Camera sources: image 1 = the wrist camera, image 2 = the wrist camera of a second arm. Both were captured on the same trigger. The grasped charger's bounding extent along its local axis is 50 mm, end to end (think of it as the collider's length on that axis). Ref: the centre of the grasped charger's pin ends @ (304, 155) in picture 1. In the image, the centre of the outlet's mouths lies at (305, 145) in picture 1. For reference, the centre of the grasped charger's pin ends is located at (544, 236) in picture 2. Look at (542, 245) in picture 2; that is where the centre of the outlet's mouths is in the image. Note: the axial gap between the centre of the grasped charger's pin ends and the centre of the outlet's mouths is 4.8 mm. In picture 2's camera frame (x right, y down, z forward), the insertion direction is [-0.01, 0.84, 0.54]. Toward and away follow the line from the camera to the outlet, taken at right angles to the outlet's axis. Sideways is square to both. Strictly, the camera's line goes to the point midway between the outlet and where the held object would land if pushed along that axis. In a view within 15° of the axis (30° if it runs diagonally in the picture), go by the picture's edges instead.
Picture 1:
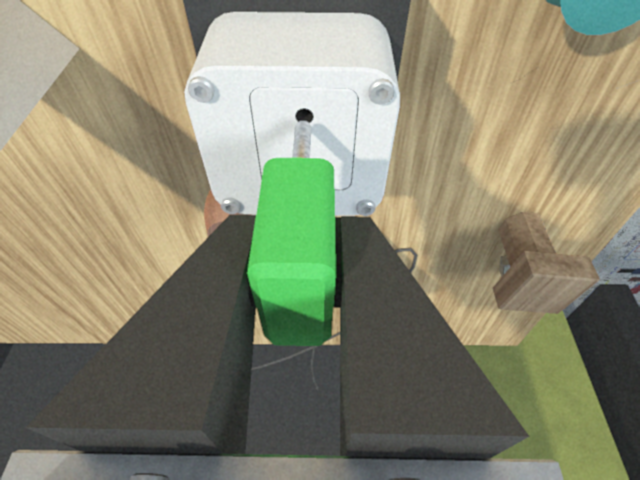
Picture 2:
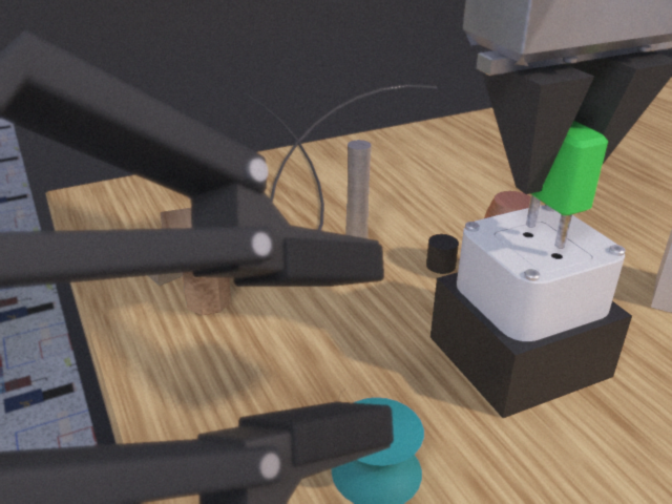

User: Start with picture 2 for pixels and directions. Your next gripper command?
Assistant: It's lined up and straight, so guide it straight in.
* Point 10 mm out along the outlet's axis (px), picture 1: (304, 168)
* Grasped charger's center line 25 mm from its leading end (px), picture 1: (300, 223)
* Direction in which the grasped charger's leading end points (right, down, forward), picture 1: [0.02, -0.80, 0.60]
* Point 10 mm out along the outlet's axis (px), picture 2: (546, 225)
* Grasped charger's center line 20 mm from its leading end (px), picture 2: (553, 194)
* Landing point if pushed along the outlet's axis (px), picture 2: (542, 245)
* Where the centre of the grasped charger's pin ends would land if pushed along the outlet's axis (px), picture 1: (304, 144)
